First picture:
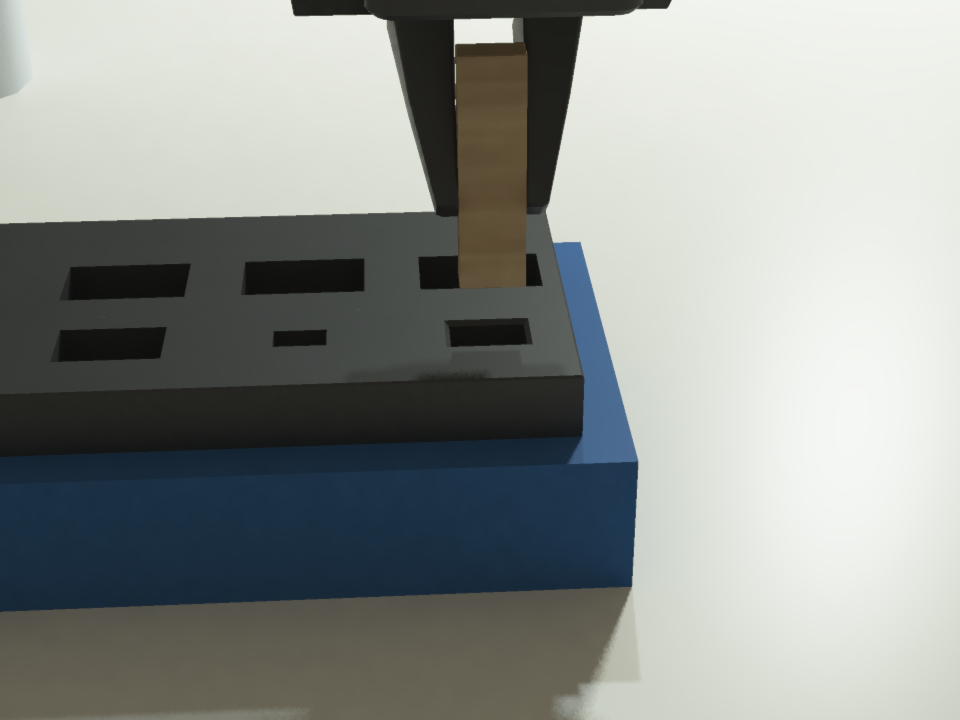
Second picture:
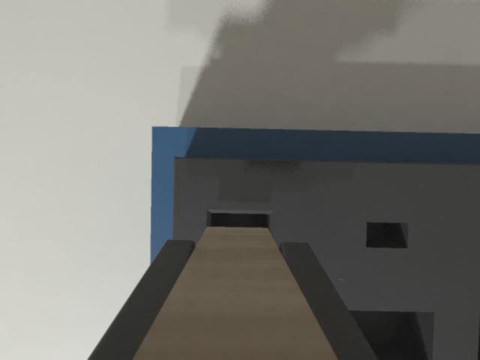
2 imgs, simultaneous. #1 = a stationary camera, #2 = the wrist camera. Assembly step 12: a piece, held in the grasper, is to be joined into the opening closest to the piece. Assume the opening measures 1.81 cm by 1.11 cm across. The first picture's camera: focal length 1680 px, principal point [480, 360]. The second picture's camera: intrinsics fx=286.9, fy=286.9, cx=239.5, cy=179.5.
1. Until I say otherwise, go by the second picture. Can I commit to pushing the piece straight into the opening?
Yes. It's lined up and straight, so guide it straight in.
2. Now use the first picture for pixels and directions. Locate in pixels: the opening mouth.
[487, 332]
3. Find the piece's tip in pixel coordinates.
[491, 280]
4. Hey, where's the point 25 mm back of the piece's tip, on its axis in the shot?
[491, 182]
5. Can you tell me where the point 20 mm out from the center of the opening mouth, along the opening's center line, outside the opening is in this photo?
[487, 256]
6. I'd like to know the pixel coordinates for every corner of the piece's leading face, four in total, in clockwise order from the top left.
[458, 273], [522, 271], [525, 287], [459, 289]
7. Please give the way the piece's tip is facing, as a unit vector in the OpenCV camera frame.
[0.01, 0.87, 0.49]
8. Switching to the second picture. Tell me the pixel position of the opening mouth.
[240, 232]
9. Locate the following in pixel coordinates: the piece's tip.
[236, 243]
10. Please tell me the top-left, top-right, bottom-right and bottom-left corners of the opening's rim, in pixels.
[210, 213], [270, 214], [269, 251], [209, 249]
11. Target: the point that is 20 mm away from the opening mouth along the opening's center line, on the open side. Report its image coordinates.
[240, 250]
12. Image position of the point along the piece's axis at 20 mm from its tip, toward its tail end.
[236, 270]
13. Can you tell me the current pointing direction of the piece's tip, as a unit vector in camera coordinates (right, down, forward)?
[-0.01, -0.03, 1.00]
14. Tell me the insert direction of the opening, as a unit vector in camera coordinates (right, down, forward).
[0.00, -0.03, 1.00]
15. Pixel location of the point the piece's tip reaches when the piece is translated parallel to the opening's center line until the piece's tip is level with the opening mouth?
[237, 232]
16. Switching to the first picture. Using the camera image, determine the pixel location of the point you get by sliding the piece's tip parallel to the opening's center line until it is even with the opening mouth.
[491, 332]
